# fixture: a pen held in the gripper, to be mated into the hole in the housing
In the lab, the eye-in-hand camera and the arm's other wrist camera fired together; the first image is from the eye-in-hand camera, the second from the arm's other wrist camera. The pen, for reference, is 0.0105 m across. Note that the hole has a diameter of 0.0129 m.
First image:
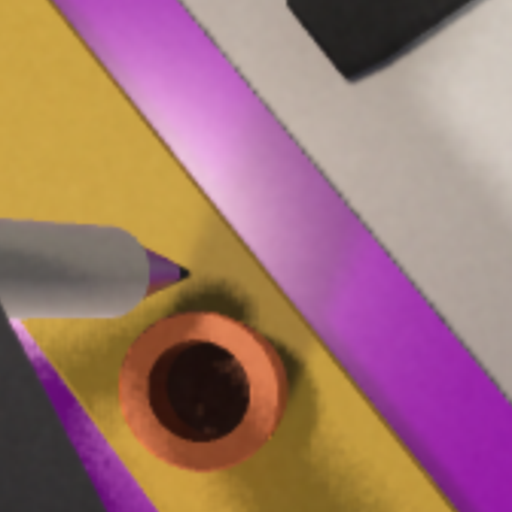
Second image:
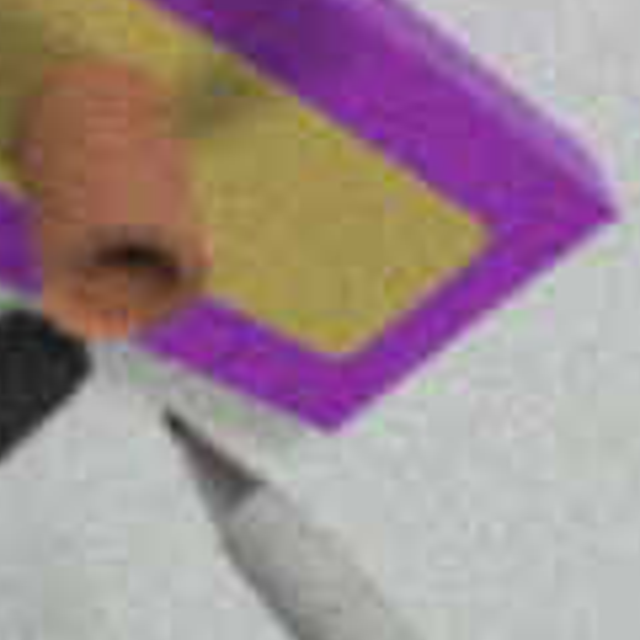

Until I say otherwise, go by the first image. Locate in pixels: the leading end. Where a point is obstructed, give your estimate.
(186, 273)
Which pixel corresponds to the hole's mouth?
(198, 390)
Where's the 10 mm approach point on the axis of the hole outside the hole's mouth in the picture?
(191, 392)
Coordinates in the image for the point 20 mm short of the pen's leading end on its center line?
(112, 271)
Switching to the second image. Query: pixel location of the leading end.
(164, 411)
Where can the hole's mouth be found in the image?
(125, 282)
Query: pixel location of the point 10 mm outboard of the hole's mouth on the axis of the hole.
(139, 345)
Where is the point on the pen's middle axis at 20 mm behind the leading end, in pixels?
(252, 517)
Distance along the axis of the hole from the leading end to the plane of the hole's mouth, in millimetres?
8.5 mm
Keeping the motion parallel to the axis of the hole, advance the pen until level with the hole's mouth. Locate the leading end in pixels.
(152, 359)
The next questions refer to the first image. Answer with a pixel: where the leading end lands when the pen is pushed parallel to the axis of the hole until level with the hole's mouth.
(192, 276)
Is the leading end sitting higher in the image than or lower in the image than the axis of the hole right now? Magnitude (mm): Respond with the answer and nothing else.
14.5 mm higher
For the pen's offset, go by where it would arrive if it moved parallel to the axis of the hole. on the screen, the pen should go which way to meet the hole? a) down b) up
a
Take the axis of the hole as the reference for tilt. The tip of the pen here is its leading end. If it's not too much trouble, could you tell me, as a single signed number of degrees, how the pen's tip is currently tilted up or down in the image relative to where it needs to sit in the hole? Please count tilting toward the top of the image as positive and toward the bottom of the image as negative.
+2°
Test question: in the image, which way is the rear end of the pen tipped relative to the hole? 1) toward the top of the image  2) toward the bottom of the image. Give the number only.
2
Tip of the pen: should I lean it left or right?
Left.
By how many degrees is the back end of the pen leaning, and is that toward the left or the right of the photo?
20°, toward the left.
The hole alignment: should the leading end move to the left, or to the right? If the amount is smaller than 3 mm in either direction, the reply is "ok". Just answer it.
ok
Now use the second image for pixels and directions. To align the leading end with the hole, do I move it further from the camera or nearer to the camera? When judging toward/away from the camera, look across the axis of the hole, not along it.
nearer
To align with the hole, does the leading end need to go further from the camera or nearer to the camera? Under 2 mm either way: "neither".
nearer
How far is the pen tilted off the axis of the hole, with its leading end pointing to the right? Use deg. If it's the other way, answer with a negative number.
-20
